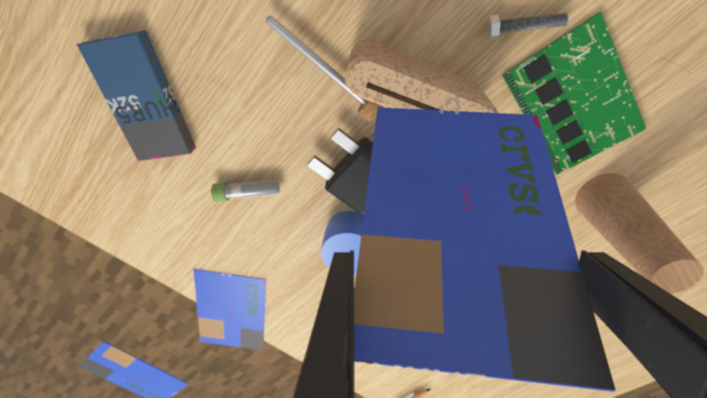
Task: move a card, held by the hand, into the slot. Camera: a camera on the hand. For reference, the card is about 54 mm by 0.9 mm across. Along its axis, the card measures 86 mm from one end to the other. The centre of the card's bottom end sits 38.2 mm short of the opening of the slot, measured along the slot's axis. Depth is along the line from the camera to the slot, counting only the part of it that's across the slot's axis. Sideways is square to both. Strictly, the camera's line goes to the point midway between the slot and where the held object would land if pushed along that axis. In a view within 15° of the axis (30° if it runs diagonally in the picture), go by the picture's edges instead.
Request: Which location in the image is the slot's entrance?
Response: [424, 106]
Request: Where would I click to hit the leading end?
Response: [455, 111]
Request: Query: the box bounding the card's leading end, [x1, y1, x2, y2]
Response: [381, 106, 533, 116]
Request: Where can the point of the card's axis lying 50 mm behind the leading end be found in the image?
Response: [464, 231]
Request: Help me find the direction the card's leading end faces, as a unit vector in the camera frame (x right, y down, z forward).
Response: [0.12, -0.77, 0.63]
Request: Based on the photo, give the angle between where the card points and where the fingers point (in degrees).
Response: 31°
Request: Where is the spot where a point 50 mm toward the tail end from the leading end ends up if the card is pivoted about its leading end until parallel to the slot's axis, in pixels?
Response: [492, 186]
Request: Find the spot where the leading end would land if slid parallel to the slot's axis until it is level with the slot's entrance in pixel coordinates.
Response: [440, 79]
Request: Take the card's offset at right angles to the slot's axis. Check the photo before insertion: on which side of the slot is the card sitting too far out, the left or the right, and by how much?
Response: The right, 10.1 mm
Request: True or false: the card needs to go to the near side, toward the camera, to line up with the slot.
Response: False
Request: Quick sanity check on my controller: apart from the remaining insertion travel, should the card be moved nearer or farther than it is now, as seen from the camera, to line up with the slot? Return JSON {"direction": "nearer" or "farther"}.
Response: {"direction": "farther"}
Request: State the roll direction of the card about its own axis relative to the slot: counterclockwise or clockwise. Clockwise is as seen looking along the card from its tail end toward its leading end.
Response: Counterclockwise
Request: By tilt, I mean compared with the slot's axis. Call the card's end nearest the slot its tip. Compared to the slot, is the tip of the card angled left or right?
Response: Right.
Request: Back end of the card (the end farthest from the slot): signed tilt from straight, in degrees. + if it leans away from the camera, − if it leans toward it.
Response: 14°
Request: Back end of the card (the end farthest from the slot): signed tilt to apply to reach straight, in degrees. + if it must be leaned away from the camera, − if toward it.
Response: -14°
